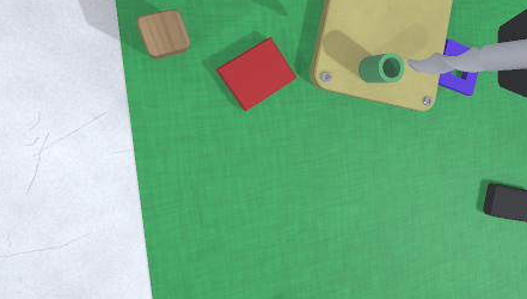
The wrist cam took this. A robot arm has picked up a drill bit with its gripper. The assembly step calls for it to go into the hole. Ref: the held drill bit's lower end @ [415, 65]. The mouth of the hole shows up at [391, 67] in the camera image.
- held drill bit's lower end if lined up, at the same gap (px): [415, 65]
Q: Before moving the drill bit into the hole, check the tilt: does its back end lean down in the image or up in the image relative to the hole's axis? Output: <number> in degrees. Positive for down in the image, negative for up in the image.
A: -0.1
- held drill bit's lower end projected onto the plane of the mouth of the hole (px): [391, 67]
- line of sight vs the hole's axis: 29.8°
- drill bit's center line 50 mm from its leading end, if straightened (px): [510, 56]
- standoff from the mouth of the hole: 1.86 cm
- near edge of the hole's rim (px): [382, 68]
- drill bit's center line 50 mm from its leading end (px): [510, 55]
